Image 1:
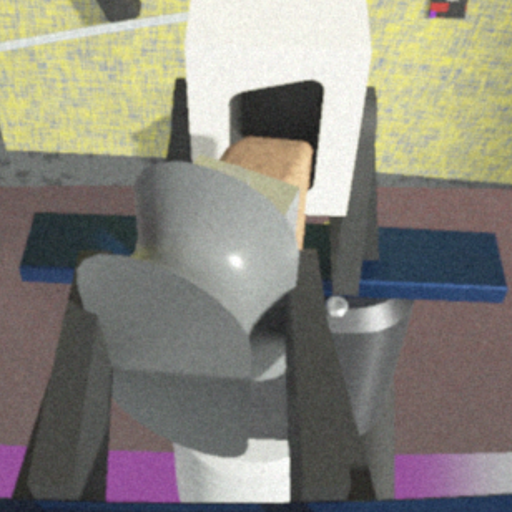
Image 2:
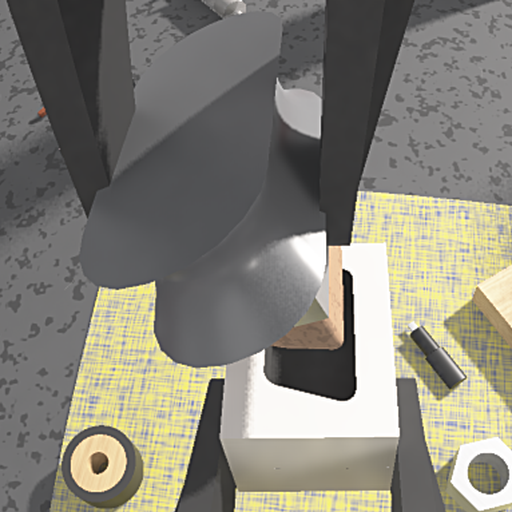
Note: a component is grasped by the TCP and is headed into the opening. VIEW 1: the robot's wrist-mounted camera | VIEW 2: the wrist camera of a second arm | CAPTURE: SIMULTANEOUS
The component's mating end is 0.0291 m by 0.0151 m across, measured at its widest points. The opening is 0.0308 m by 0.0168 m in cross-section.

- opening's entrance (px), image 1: [274, 138]
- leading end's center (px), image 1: [274, 180]
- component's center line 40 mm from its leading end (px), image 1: [174, 364]
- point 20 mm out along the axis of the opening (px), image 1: [272, 225]
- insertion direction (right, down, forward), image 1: [0.05, -0.83, 0.55]
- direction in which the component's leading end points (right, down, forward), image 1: [0.40, -0.76, 0.51]
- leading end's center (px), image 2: [309, 298]
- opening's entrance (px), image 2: [310, 330]
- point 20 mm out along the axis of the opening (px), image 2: [305, 258]
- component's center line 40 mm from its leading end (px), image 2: [193, 129]
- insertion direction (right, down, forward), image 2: [0.00, 0.52, 0.85]
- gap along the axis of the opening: 9.9 mm
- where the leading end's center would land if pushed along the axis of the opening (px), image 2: [311, 331]
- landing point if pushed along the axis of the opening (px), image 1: [275, 139]
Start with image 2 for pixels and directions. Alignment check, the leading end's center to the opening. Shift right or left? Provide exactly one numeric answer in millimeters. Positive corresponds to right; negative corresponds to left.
-0.2
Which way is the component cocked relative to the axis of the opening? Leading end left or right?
right
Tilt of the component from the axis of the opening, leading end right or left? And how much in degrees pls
right, 21.1°
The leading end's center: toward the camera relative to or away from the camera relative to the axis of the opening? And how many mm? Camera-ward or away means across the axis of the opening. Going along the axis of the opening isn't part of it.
toward, 0.2 mm
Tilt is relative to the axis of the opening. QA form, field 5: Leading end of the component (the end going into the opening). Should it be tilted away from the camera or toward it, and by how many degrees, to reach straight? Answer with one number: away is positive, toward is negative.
1.8°
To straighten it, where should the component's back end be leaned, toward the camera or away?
It should be leaned toward the camera.
